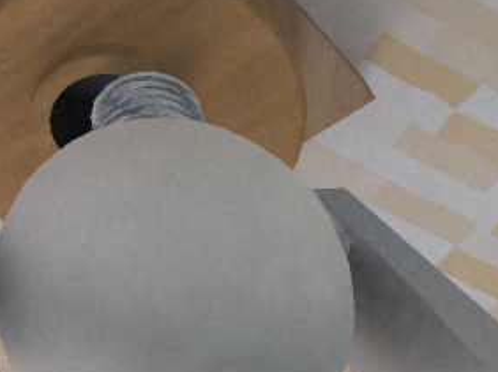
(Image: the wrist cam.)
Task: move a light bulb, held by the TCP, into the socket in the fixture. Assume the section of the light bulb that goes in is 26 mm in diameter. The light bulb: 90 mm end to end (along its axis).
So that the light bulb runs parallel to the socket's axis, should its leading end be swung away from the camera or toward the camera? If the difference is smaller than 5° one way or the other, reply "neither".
neither
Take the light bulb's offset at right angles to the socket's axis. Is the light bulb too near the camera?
Yes
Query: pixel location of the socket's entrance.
[105, 123]
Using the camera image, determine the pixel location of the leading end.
[146, 116]
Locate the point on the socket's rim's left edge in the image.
[49, 125]
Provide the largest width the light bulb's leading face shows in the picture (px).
102 px
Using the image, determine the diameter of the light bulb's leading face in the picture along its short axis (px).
85 px
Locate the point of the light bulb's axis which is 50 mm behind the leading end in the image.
[159, 250]
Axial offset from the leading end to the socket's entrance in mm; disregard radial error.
5.4 mm
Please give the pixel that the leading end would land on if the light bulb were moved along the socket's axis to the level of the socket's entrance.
[145, 105]
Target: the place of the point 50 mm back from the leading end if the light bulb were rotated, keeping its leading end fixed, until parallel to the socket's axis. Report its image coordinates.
[158, 248]
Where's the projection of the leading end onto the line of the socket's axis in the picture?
[105, 134]
